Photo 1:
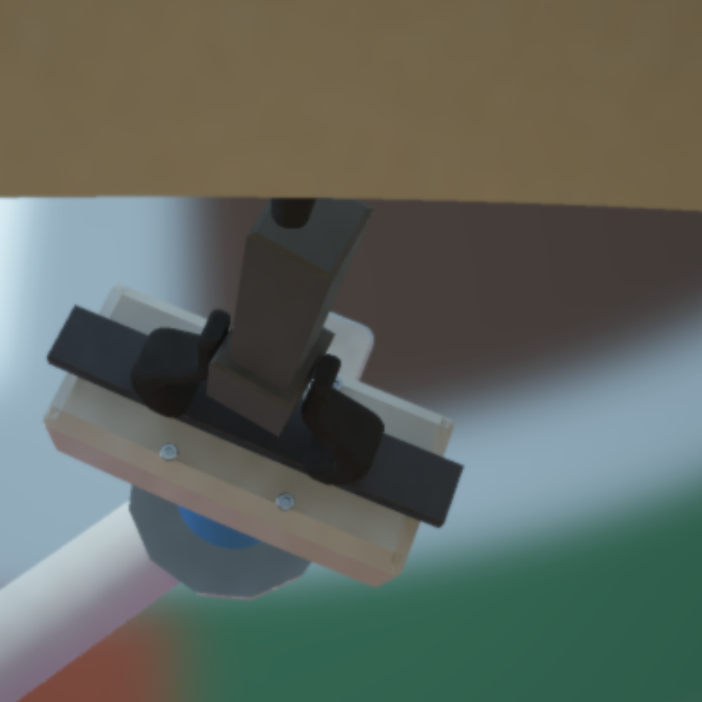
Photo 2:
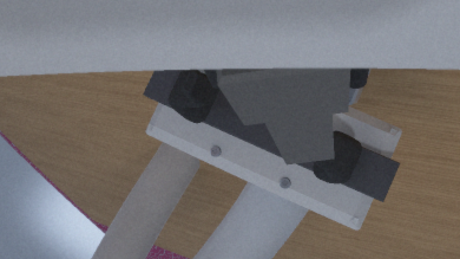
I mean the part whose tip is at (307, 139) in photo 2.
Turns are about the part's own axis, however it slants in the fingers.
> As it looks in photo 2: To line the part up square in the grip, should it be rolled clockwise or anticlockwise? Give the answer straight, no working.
Clockwise

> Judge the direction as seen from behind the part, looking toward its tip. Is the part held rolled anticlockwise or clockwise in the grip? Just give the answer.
Anticlockwise

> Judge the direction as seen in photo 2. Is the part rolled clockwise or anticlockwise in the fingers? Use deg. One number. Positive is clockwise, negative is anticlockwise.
-7.1

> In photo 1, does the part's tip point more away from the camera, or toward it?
Toward
